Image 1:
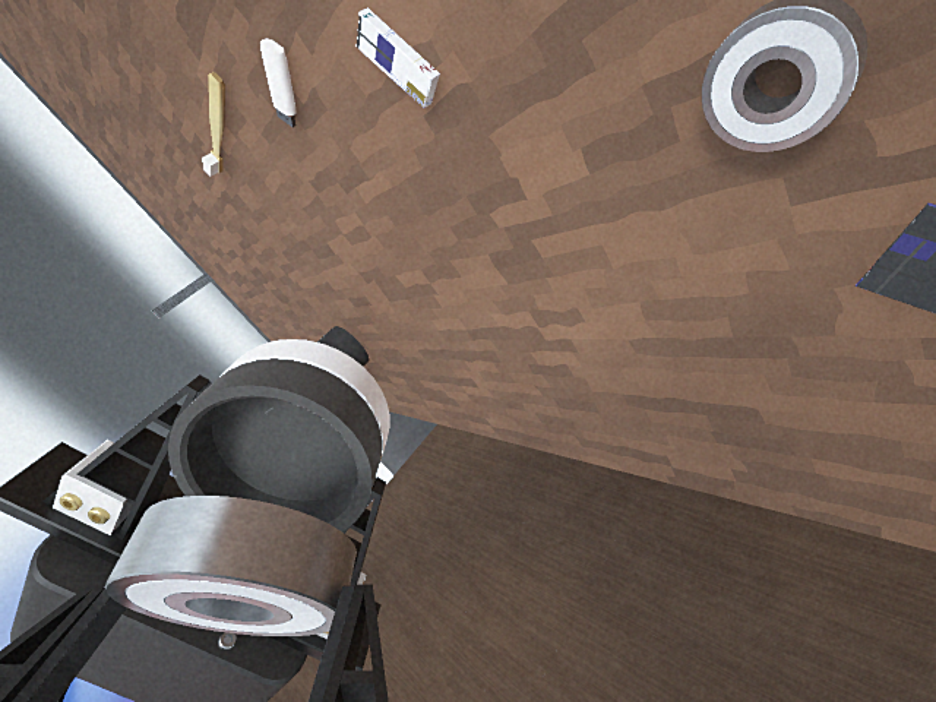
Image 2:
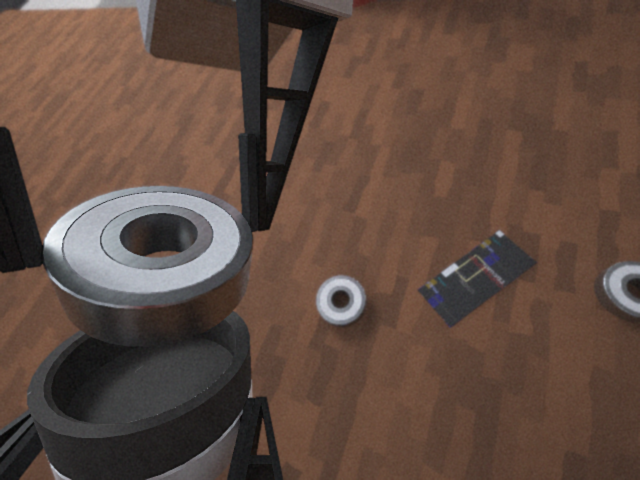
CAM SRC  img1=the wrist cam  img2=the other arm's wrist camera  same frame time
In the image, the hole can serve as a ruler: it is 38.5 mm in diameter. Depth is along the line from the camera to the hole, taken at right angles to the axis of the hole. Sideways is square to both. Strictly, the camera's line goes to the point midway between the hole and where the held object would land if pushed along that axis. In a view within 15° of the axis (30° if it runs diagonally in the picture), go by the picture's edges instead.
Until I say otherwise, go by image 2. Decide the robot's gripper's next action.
Swing the grasped part's back end 21.1° away from the viewer, pivoting on its leading end. Move the grasped part 4.8 mm to the left and 0.6 mm toward the viewer. Then guide it straight in.
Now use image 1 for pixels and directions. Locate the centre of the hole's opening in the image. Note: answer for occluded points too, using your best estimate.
(271, 473)
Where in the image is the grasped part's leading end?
(255, 541)
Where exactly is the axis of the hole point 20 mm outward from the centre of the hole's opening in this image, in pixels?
(227, 545)
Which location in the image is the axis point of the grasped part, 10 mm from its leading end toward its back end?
(233, 600)
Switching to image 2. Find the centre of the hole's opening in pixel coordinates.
(153, 348)
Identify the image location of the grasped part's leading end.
(165, 272)
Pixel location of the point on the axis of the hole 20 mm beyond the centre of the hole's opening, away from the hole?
(140, 274)
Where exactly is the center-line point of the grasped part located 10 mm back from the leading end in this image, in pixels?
(161, 239)
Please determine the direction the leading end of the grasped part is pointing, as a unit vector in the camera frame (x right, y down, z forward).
[-0.23, 0.76, 0.61]
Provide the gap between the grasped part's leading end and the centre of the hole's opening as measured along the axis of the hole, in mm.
19.2
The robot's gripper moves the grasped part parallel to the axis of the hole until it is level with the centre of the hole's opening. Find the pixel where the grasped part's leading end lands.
(175, 341)
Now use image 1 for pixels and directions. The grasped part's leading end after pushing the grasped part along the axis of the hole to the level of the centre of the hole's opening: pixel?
(292, 472)
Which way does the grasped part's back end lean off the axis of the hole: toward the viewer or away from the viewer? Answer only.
Away
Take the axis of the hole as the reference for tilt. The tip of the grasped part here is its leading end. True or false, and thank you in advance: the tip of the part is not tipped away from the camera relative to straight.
True
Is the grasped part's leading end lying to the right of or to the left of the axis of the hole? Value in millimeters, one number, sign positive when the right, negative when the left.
+4.0
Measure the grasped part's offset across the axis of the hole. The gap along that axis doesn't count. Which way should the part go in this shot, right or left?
It should go left.
